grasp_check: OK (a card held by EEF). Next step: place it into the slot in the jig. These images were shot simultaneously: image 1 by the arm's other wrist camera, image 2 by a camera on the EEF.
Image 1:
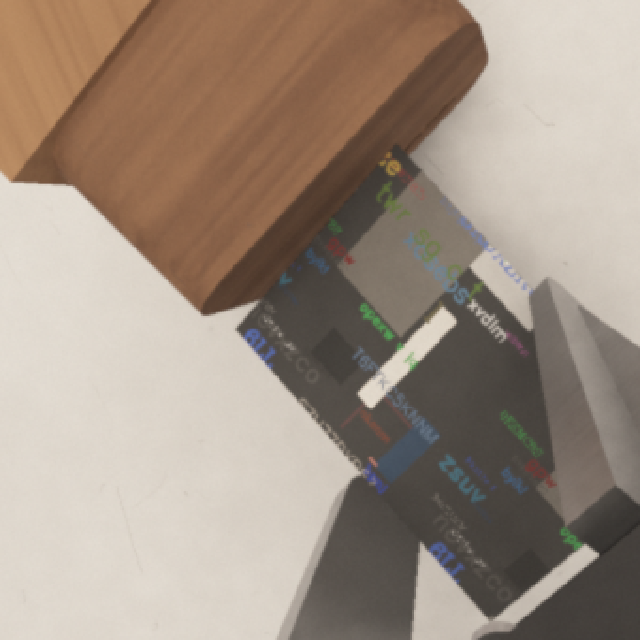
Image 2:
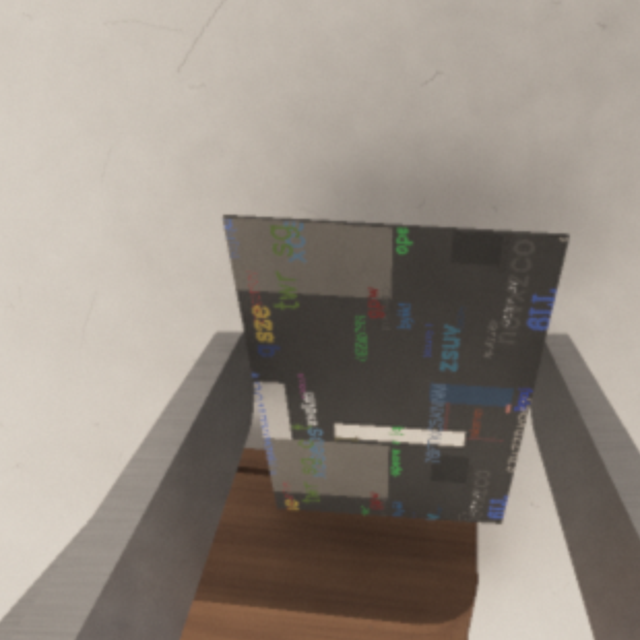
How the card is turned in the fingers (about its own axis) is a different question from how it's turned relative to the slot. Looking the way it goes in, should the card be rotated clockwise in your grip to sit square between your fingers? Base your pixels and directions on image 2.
No
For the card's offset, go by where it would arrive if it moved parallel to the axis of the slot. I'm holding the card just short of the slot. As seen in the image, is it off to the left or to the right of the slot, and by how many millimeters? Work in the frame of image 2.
To the right, 13.0 mm
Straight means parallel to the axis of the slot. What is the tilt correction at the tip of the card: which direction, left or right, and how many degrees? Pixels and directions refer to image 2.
Left, 2.8°
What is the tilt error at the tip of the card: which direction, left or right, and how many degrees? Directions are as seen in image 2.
Right, 2.8°
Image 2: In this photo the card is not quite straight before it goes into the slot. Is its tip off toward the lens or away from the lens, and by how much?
Away from the lens, 13.7°
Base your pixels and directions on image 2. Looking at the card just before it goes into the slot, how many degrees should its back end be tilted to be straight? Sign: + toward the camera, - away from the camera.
-13.7°
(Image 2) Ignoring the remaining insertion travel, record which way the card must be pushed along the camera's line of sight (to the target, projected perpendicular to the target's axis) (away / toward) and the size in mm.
Away, 12.6 mm
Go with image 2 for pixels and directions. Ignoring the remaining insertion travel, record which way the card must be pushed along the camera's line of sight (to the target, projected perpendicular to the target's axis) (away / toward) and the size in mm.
Away, 12.6 mm
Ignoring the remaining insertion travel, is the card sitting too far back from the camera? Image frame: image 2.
No.
